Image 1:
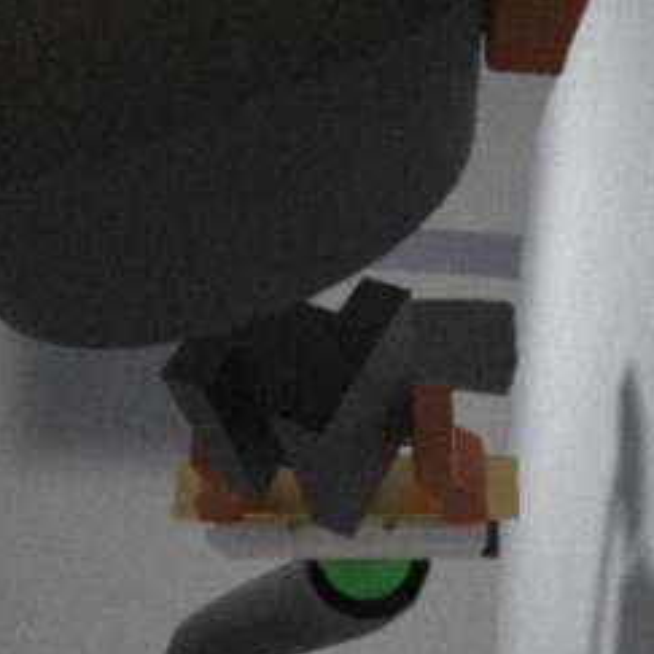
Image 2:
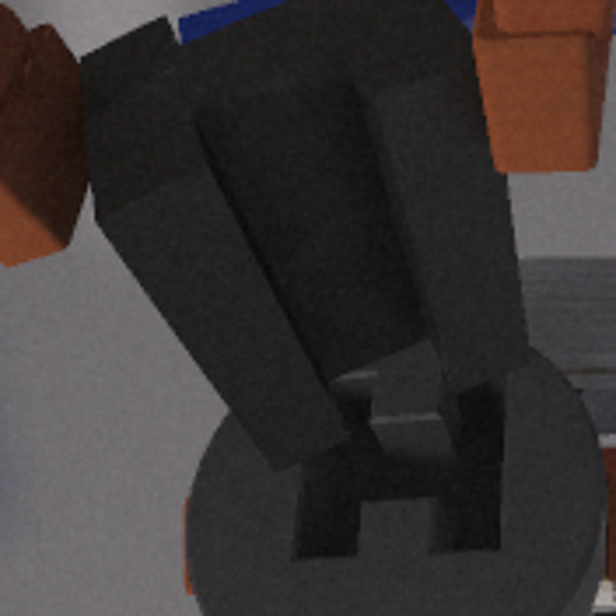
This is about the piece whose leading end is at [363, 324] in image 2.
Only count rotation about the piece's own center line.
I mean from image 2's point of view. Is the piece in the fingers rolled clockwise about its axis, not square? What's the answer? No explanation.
No

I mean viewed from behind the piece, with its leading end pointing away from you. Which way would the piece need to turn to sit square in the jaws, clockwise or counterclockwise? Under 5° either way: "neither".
Clockwise

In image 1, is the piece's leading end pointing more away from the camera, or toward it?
Toward
